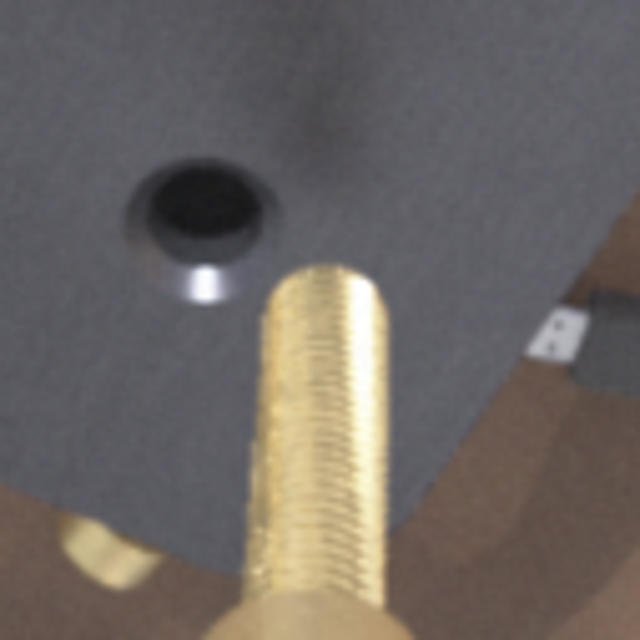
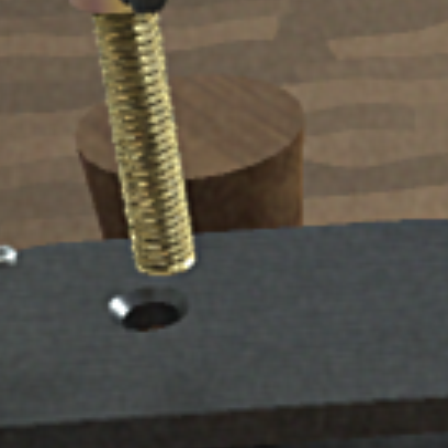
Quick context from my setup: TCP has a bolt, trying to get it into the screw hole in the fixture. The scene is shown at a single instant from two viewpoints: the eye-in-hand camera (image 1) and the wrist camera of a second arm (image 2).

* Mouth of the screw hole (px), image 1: (204, 230)
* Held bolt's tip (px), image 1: (325, 315)
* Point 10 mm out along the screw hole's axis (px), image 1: (199, 290)
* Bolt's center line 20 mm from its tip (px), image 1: (319, 457)
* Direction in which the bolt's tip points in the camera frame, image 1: [0.04, -0.60, 0.80]
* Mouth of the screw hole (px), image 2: (149, 308)
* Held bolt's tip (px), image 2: (165, 262)
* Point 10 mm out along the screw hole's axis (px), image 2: (141, 258)
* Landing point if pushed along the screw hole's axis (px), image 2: (176, 335)
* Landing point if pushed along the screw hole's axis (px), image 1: (324, 227)
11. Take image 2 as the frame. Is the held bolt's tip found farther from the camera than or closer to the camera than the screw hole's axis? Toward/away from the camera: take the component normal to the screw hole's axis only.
Closer
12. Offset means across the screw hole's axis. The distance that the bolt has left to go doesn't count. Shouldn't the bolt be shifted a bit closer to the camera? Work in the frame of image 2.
No
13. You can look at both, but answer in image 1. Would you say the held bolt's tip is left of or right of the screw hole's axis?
Right
